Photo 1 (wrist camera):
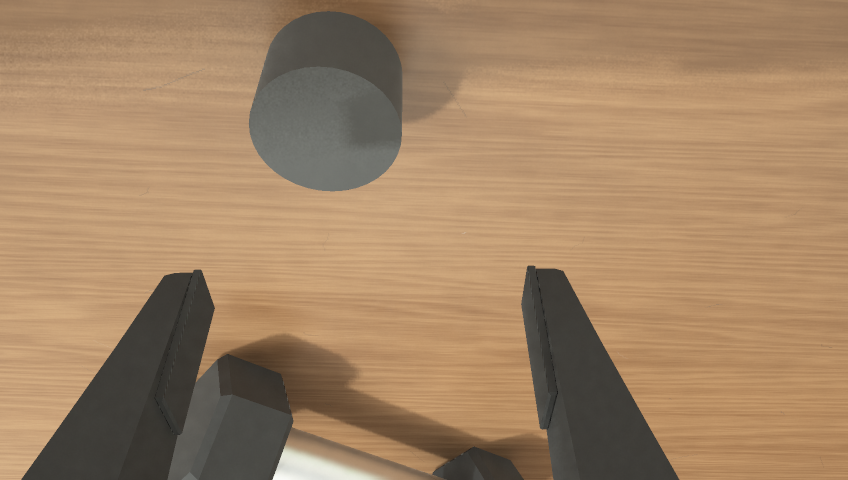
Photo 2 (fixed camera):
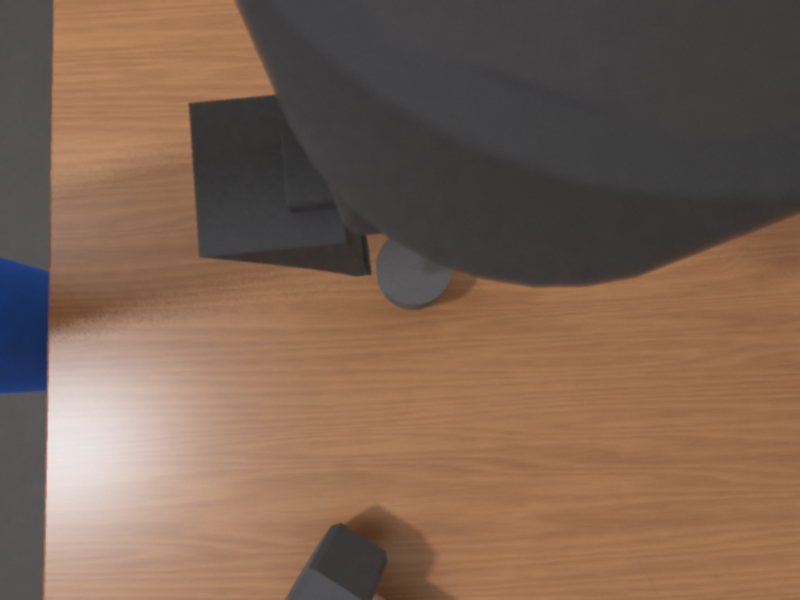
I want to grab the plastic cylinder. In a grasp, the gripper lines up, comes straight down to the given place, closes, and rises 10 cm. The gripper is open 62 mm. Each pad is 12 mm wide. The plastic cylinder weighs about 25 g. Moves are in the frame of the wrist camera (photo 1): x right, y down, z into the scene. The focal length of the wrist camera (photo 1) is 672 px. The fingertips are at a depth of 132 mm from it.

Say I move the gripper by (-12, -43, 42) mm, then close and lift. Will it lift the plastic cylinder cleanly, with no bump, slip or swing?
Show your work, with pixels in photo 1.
Open fingertips: (213, 111) and (452, 108)
Their height above the table: 12 mm
Way in: clear.
The fingers overlap it by 14 mm from their tips.
Width at the pads: 36 mm
Once gripped, the pads press on it head-on.
Weight: about 25 g
Center of mass: (330, 103), 3 mm horizontally from the middle of where it's gripped
The pads can hold that.
Answer: Yes.
